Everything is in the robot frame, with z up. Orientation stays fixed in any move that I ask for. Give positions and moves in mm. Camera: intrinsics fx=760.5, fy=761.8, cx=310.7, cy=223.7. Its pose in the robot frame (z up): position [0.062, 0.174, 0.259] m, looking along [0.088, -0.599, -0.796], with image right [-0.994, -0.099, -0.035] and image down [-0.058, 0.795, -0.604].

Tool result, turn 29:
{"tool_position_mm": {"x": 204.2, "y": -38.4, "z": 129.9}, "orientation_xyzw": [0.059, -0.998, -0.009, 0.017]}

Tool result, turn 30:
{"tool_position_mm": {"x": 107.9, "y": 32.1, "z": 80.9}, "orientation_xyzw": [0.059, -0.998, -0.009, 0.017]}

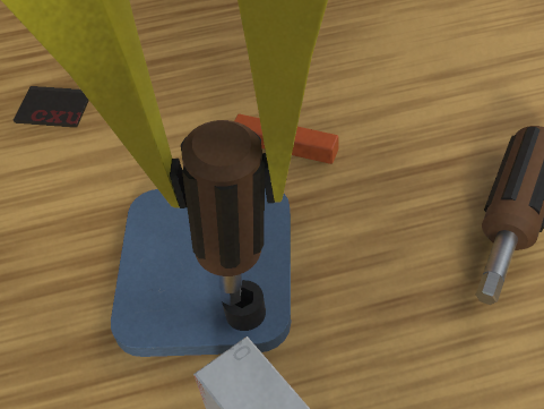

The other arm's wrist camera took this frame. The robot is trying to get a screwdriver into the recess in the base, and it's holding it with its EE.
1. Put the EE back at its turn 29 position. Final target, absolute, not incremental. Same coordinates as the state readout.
{"x": 204.2, "y": -38.4, "z": 129.9}

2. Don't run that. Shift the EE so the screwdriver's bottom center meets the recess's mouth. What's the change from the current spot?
{"x": -4.2, "y": -0.2, "z": -0.5}

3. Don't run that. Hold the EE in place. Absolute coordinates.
{"x": 107.9, "y": 32.1, "z": 80.9}
